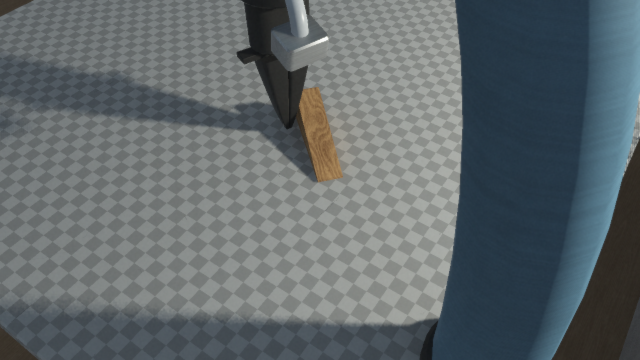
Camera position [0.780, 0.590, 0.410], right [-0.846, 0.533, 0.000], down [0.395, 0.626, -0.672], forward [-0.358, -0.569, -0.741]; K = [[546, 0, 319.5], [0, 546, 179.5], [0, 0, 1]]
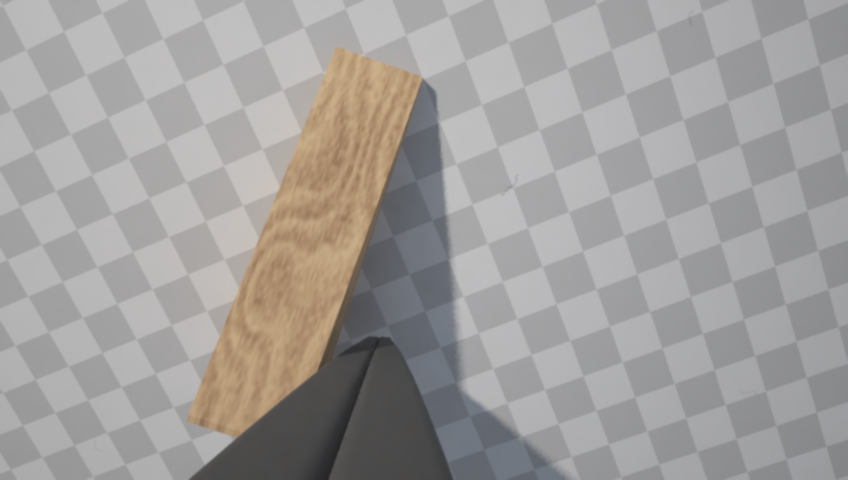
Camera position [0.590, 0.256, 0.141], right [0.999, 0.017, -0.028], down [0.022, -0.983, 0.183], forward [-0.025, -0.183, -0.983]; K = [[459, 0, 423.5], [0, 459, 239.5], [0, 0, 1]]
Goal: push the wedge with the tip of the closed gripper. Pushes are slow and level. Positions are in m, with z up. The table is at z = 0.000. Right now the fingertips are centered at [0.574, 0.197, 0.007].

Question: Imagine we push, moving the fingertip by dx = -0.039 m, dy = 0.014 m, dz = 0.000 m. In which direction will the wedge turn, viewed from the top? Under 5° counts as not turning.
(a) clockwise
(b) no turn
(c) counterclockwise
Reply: a

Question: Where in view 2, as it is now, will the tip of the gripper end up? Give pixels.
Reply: [254, 298]

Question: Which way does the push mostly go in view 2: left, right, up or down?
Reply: left

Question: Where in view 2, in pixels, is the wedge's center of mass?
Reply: [306, 278]
